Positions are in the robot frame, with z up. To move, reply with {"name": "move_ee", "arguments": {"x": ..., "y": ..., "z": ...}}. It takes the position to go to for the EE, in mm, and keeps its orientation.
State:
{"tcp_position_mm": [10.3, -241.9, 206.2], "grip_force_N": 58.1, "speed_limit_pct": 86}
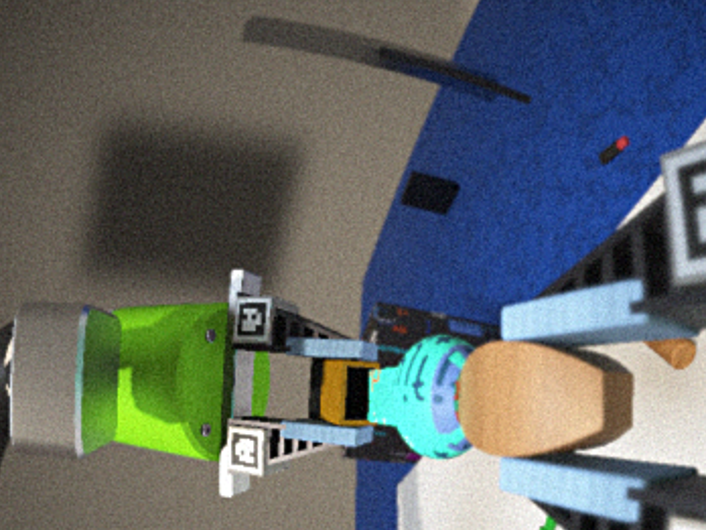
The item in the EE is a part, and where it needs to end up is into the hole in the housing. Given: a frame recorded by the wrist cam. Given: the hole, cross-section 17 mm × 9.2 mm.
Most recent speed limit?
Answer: 86%

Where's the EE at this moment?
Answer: [10.3, -241.9, 206.2]
